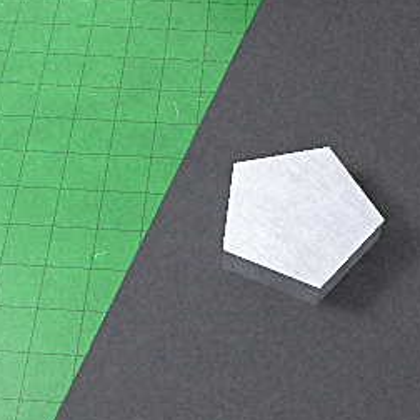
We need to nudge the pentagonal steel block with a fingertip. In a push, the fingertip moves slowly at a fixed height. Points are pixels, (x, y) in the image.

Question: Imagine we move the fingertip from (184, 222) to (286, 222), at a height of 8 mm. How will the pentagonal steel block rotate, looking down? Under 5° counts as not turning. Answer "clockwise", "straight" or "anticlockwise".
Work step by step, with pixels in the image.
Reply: In the image, it goes mostly right.
The center of mass is at (296, 221).
The push's line passes through the center of mass.
Pushing right, through the center of mass, slides it with almost no turn.
Answer: straight
